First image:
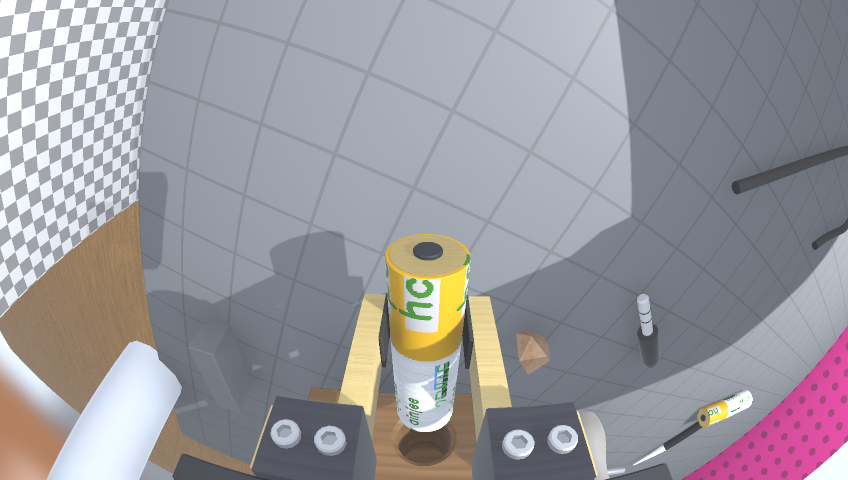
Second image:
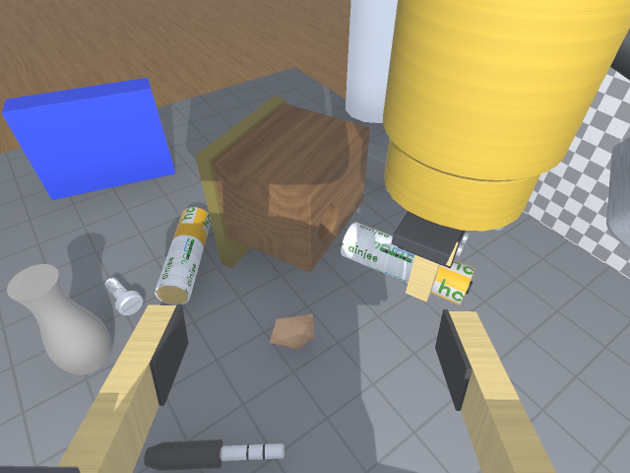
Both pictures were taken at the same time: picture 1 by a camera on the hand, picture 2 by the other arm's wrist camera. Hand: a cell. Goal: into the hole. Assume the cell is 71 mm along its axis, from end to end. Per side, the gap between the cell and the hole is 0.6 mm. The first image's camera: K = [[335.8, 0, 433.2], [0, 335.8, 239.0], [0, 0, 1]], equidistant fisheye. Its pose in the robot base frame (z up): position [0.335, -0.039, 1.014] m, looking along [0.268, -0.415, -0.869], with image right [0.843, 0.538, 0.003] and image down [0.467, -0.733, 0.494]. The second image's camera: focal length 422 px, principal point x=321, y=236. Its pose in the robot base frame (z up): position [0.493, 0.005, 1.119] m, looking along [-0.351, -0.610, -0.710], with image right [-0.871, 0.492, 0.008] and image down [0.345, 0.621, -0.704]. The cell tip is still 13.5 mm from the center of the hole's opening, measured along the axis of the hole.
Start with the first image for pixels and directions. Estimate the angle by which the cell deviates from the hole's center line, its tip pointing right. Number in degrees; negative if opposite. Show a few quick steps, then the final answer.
Tip at x=424, y=409
50 mm back along its center line: x=426, y=314
If it were straight, that would be at x=423, y=314
The difference has a component of 3.2 px right
At about 3.6 px/mm, that's 3.2 / 3.6 = 0.9 mm
Its rear end leans asin(0.9 / 50) = 1° that way, so its tip points left
=> -1
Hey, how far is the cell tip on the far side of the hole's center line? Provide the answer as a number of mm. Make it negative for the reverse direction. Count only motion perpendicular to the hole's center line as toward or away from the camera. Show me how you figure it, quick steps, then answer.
The first image: tip at x=424, y=409, hole at x=423, y=437
The second image: tip at x=348, y=238, hole at x=328, y=223
Let g be the gap along the axis, d the offset away from the first image's camera, and s the offset to the right in the first image
s ≈ 0.6 mm
In the first image it looks 11.1 mm out along the axis: 0.45 g + 0.89 d = 11.1
In the second image it looks 14.0 mm out along the axis: 0.94 g + 0.25 d - 0.22 s = 14.0
Solving: g = 13.5 mm, d = 5.6 mm
=> 5.6
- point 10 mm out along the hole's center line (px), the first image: x=423, y=426
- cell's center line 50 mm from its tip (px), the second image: x=431, y=272
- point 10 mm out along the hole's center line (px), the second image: x=344, y=229
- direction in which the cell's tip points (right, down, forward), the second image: [-0.87, -0.36, 0.34]
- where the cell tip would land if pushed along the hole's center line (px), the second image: x=328, y=230
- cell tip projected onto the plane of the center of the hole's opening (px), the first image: x=425, y=425
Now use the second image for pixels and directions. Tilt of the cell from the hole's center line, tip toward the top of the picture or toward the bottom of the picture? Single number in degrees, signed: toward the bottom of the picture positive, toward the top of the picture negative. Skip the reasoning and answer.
-1
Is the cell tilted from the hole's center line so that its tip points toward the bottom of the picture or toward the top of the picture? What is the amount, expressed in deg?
up, 1°
